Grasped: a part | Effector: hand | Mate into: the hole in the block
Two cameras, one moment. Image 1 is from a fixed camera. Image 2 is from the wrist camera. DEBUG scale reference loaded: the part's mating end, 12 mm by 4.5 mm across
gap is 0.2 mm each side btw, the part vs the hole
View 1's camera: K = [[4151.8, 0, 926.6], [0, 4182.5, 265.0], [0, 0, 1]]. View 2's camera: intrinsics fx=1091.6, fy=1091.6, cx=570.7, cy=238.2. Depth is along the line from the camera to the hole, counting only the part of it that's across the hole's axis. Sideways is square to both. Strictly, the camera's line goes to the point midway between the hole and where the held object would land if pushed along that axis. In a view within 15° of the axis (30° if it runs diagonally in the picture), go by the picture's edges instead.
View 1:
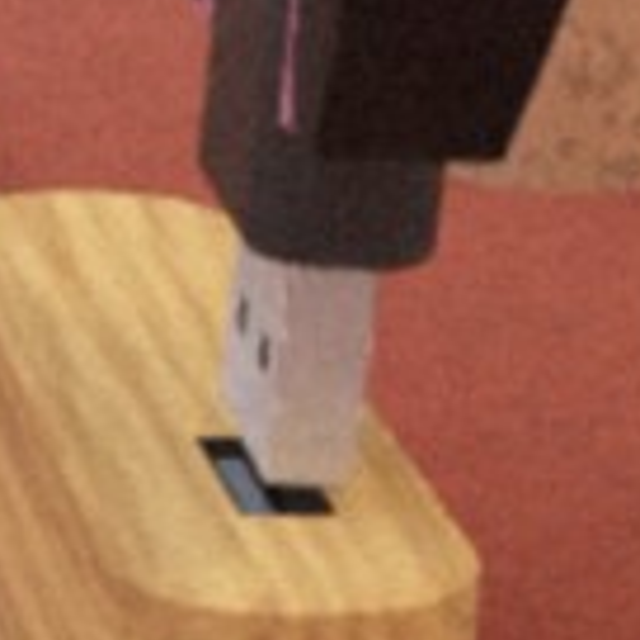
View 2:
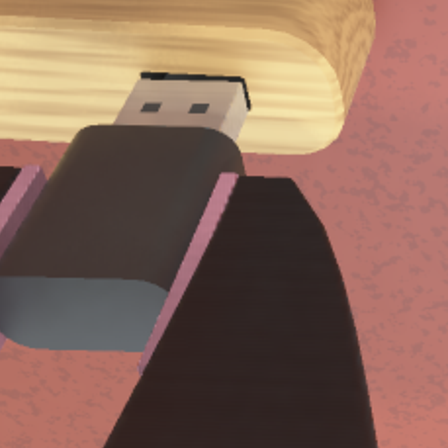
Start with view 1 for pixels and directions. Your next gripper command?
Tilt the part's tail end 2.6 deg left and 2.3 deg away from the camera, pivoting on its tip. Move the part 0.9 mm left. Then guide it straight in.
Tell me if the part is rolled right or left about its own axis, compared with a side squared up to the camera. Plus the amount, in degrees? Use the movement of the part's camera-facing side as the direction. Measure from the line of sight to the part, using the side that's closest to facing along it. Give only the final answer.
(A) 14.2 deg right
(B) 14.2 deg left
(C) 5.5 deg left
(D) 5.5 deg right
A
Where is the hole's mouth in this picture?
(264, 474)
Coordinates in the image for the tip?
(284, 441)
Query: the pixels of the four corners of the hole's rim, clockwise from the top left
(192, 435), (287, 434), (340, 516), (240, 517)
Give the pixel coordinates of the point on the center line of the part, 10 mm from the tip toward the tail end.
(307, 253)
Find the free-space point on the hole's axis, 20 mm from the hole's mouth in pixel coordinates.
(292, 88)
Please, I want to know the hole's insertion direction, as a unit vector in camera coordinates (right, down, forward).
[-0.11, 0.96, 0.26]
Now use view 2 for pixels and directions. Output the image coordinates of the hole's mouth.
(196, 91)
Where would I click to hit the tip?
(193, 95)
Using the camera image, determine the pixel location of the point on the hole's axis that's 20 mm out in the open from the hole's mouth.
(135, 204)
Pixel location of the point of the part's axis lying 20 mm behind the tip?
(139, 206)
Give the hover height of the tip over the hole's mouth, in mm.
1.9
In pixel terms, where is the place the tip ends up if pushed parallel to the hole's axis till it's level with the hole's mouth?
(198, 86)
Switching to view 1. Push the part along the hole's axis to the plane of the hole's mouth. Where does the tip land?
(282, 477)
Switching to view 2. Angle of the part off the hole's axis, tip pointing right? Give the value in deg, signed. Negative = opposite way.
-1.2
